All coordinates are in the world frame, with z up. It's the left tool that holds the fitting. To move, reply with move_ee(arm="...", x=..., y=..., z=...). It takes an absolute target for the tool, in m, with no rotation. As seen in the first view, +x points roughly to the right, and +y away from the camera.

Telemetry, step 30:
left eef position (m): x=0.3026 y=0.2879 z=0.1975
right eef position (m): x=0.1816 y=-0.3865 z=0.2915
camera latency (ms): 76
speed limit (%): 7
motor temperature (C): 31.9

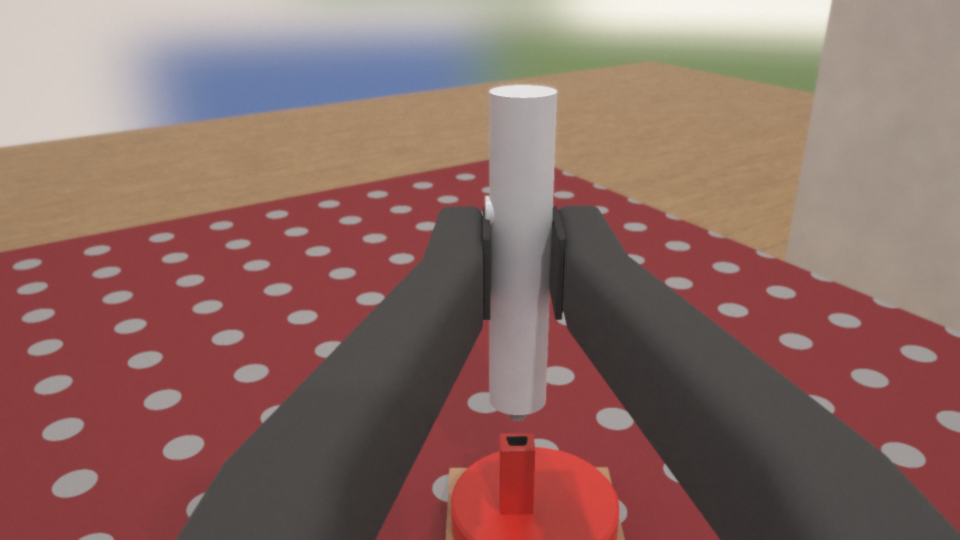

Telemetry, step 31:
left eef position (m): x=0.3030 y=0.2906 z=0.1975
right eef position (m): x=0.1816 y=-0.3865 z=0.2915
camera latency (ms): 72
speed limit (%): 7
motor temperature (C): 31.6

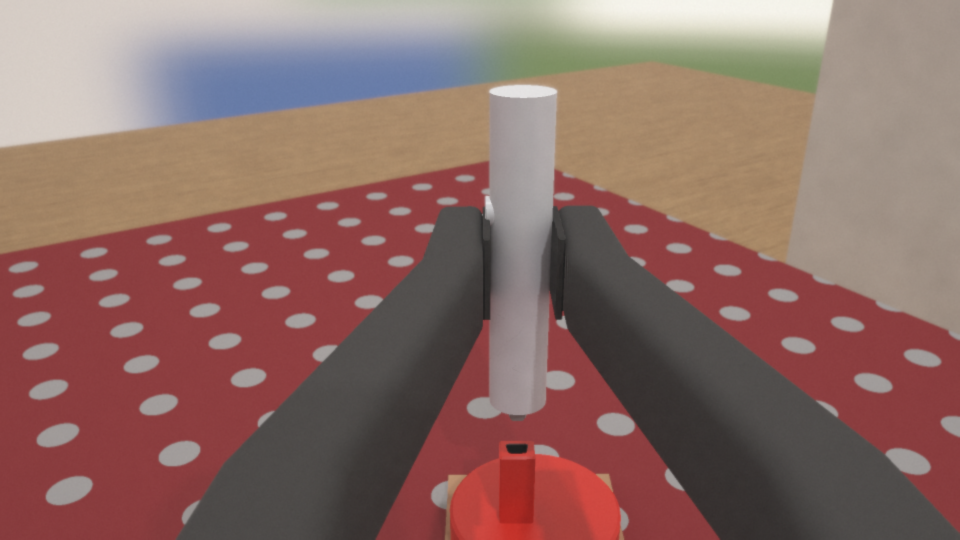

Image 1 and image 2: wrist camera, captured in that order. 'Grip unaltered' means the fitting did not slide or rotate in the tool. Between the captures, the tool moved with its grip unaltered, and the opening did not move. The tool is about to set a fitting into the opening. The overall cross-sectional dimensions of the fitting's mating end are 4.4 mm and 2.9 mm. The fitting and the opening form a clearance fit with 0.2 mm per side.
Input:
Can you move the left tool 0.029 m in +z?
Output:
move_ee(arm="left", x=0.3030, y=0.2906, z=0.2265)
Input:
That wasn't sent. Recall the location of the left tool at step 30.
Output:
x=0.3026 y=0.2879 z=0.1975
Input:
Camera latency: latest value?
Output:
72 ms
